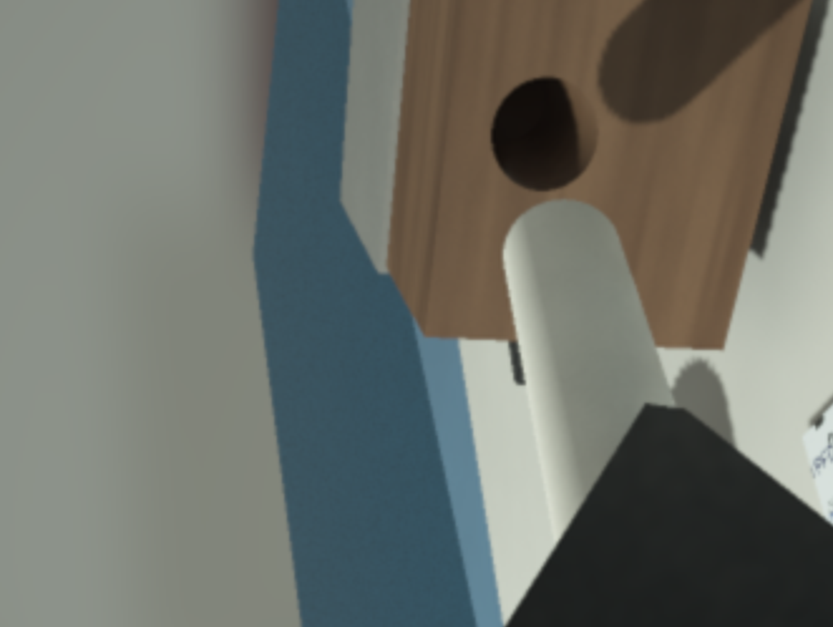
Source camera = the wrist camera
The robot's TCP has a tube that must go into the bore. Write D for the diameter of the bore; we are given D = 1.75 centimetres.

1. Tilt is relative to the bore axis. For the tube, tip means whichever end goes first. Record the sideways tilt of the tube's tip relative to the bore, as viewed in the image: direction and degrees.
Right, 11.4°
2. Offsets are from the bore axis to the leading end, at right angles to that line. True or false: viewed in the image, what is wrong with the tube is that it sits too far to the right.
False
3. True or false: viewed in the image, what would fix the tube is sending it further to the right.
True
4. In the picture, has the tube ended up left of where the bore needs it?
Yes
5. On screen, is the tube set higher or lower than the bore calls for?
lower
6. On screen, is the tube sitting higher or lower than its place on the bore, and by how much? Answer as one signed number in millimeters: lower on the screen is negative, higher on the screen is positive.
-8 mm
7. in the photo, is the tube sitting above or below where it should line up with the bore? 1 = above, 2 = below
2
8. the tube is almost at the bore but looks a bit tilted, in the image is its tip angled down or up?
its tip is angled up.
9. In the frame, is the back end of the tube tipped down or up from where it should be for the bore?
down
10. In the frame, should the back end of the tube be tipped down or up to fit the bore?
up
